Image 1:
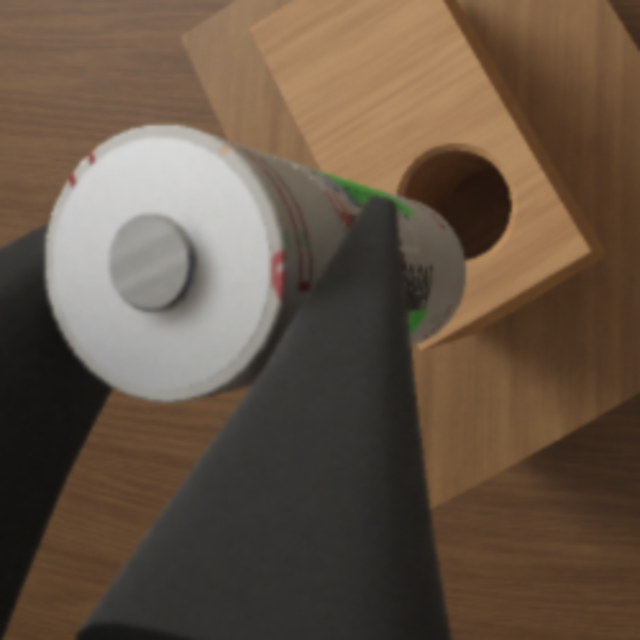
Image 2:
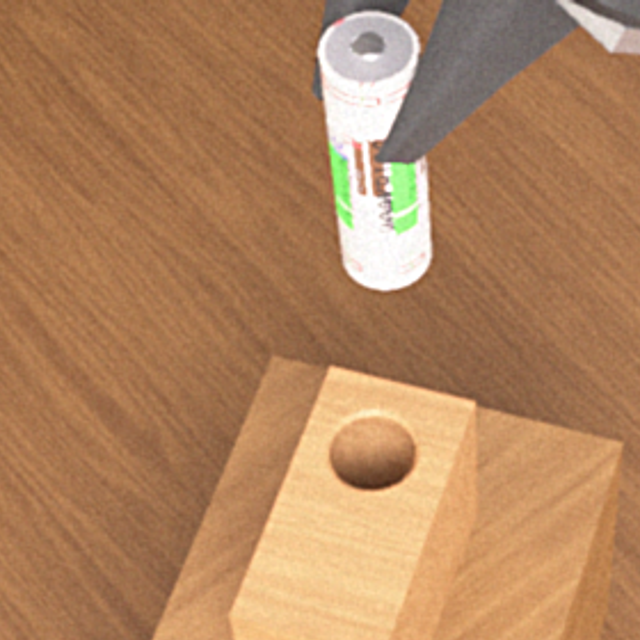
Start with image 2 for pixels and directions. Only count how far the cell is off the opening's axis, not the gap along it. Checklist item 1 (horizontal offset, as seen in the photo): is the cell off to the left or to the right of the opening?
Right
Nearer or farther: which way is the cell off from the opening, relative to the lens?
Farther
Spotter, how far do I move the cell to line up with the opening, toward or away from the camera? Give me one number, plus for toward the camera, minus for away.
+12 mm
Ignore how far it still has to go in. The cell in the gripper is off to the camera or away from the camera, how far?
Away from the camera, 12 mm.
